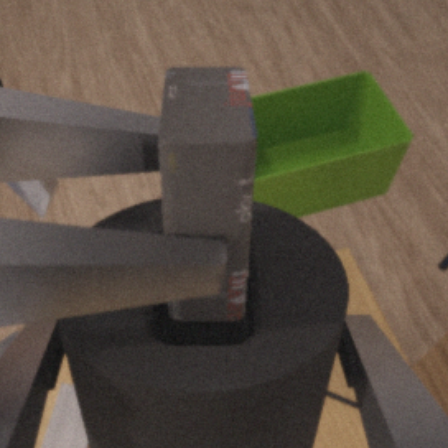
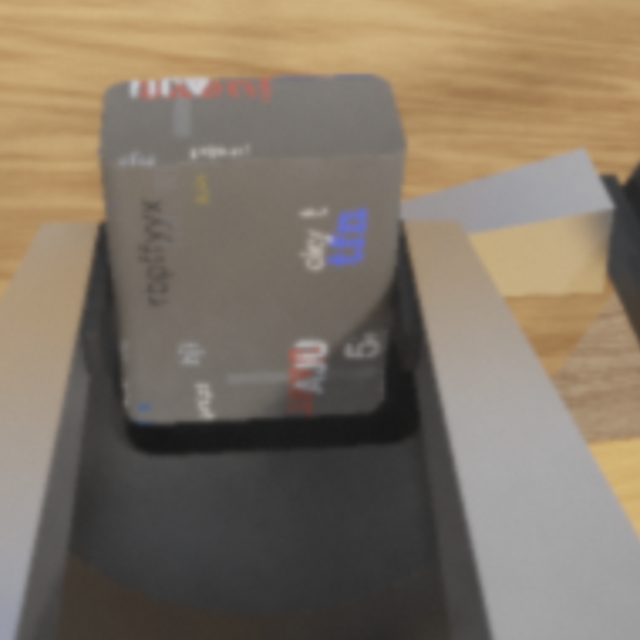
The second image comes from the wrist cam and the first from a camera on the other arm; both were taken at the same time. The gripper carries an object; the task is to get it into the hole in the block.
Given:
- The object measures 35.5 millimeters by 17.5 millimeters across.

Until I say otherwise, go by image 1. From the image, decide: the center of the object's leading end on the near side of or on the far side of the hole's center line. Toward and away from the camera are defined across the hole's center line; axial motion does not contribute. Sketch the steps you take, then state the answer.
Image 1: leading end at [206, 270], hole at [202, 277]
Image 2: leading end at [252, 370], hole at [271, 375]
Let g be the gap along the axis, d the offset away from image 1's camera, and s the offset to the right in image 1
s ≈ 0.9 mm
In image 1 it looks 1.9 mm out along the axis: 0.75 g + 0.66 d = 1.9
In image 2 it looks -2.7 mm across the axis (right is positive): -1.0 d - 0.06 s = -2.7
Solving: g = 0.2 mm, d = 2.6 mm
Answer: far side
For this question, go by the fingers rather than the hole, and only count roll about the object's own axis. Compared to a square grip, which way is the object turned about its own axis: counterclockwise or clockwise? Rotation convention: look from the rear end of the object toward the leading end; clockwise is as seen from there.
counterclockwise
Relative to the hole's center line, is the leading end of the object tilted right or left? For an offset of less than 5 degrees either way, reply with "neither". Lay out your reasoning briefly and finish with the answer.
Leading end at [206, 270]
30 mm back along its center line: [206, 163]
If it were straight, that would be at [206, 163]
The difference has a component of 0.2 px left
At about 4.69 px/mm, that's 0.2 / 4.69 = 0.0 mm
Its rear end leans asin(0.0 / 30) = 0° that way
Answer: neither
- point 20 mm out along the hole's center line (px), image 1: [202, 210]
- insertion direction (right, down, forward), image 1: [0.00, 0.75, 0.67]
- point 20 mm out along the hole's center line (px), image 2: [272, 271]
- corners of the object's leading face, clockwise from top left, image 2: [129, 331], [367, 321], [384, 412], [124, 424]
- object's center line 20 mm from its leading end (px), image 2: [251, 266]
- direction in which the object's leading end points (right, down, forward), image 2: [-0.01, 0.80, 0.60]
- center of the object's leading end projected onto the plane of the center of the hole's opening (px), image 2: [252, 371]
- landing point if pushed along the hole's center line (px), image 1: [206, 270]
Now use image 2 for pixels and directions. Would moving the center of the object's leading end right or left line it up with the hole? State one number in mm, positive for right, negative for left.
2.7
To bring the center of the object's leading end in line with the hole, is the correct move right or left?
right
